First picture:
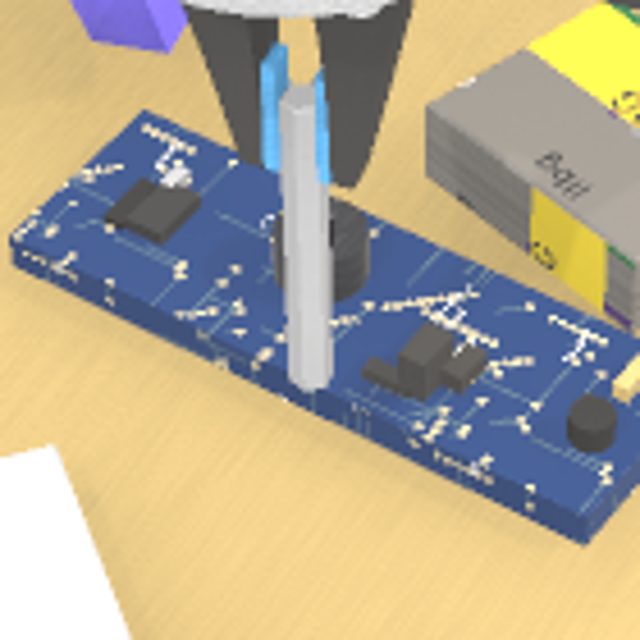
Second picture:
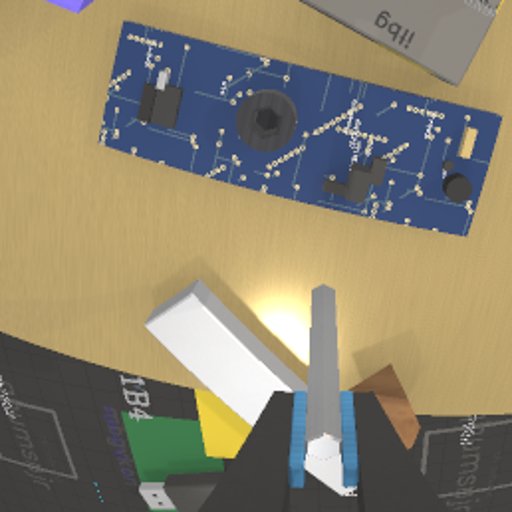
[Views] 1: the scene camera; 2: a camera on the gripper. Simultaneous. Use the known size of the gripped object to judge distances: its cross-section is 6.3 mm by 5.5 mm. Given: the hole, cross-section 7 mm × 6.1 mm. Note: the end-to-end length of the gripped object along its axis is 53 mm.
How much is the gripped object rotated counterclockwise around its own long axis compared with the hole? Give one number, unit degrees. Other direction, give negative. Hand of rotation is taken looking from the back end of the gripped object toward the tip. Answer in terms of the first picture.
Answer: 14

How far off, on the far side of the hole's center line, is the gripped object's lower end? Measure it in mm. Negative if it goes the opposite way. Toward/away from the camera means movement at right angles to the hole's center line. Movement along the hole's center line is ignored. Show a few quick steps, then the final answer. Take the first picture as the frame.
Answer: Tip at x=311, y=378, hole at x=320, y=229
Gap along the axis ≈ 11.8 mm
Pushed straight in, it lands at x=313, y=435
Its miss has a component of 204.9 px to the near side
Scale that way ≈ 4.81 px/mm
Offset = 204.9 / 4.81 = 42.6 mm
Answer: -42.6
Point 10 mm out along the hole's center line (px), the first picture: x=319, y=181
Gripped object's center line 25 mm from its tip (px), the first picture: x=307, y=251
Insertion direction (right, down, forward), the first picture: [0.02, 0.70, 0.71]
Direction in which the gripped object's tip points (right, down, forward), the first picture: [0.02, 0.70, 0.71]
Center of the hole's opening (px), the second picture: x=265, y=122
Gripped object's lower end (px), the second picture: x=323, y=294
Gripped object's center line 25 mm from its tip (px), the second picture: x=323, y=351
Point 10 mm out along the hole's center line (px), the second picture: x=260, y=129
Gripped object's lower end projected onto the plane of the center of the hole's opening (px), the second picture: x=323, y=273
